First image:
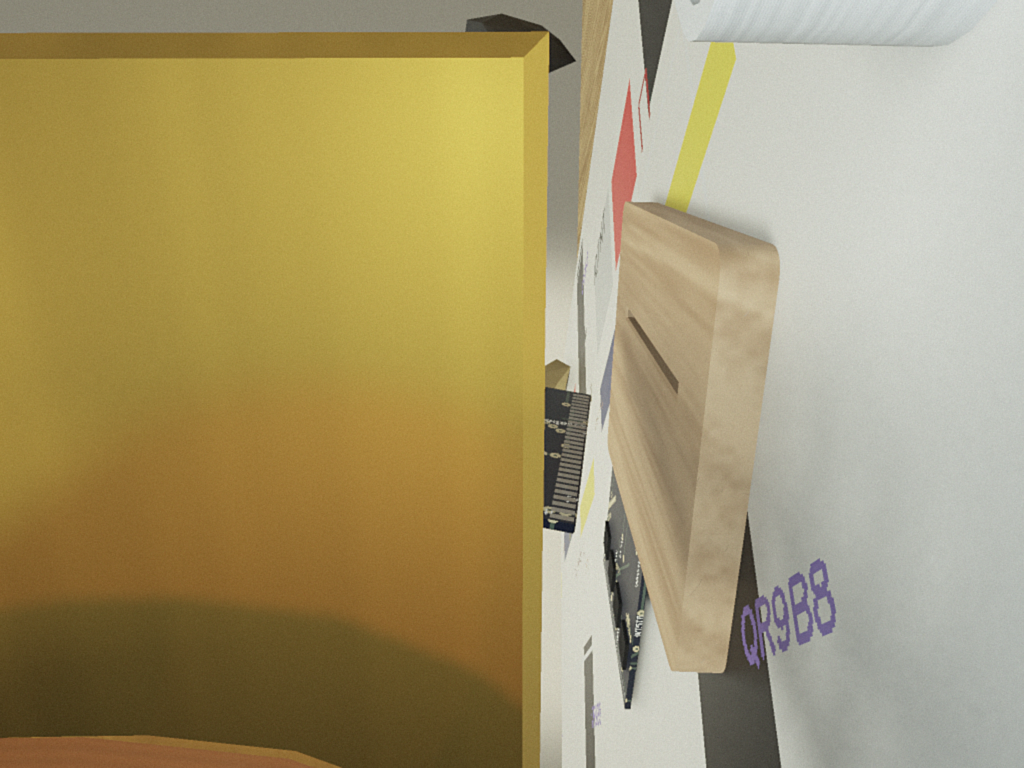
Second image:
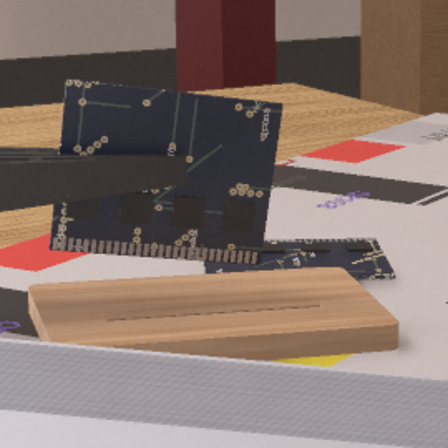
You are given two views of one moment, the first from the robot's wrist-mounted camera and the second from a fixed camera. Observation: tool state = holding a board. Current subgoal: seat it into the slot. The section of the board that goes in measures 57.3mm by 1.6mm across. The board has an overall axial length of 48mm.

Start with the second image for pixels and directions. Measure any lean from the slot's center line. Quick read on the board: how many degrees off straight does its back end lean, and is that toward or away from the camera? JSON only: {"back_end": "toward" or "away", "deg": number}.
{"back_end": "toward", "deg": 5.0}
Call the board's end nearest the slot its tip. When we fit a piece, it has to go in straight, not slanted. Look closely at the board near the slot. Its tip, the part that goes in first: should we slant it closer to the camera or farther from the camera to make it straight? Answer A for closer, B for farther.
A
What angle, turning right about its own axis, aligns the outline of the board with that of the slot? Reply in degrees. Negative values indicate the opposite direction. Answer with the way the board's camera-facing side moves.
1.4
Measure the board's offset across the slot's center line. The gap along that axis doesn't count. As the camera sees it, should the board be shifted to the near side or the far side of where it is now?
the near side
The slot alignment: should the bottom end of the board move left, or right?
Right
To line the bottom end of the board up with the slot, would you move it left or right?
Right
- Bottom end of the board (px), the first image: (584, 450)
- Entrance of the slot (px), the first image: (646, 343)
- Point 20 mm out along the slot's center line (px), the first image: (543, 341)
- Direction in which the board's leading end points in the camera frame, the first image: [0.98, 0.17, -0.09]
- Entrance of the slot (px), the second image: (216, 312)
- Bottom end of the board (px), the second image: (157, 257)
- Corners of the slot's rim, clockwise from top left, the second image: (107, 318), (318, 304), (320, 306), (109, 320)
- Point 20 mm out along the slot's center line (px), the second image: (215, 241)
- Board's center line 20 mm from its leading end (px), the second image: (165, 189)
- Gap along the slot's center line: 12 mm
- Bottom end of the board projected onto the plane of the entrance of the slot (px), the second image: (158, 298)
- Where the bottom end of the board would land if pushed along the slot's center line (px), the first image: (650, 452)
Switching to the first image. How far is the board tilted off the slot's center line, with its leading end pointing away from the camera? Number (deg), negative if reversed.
-4.9
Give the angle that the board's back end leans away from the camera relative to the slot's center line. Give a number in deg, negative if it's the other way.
4.9
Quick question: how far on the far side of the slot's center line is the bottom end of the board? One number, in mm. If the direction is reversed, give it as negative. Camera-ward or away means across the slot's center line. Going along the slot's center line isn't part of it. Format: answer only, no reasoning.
-7
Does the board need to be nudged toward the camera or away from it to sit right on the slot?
Away from it
